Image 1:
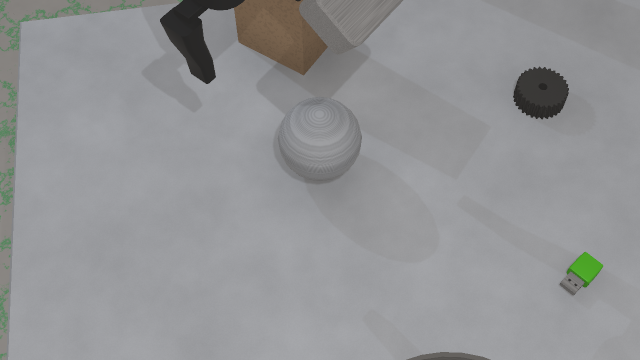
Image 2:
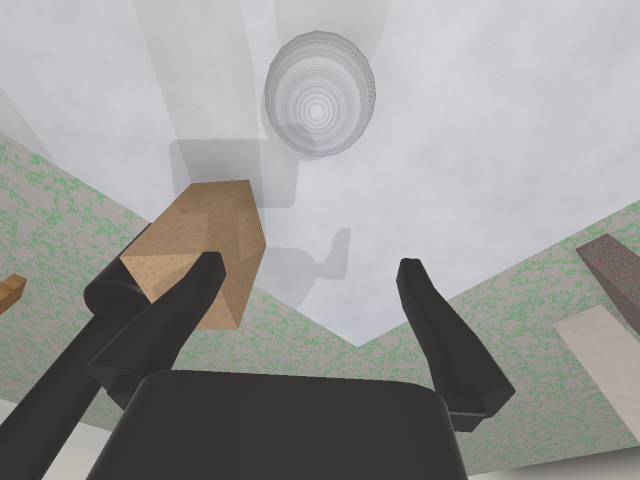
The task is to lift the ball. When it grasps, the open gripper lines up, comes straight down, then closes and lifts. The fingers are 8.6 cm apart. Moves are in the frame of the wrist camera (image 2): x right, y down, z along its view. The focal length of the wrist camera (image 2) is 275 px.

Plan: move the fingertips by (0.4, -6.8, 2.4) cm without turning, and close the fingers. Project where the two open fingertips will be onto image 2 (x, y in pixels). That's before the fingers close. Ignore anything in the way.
(245, 144) and (392, 147)

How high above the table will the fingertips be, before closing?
4.2 cm

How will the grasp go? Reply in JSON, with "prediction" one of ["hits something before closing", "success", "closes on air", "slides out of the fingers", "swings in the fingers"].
{"prediction": "slides out of the fingers"}
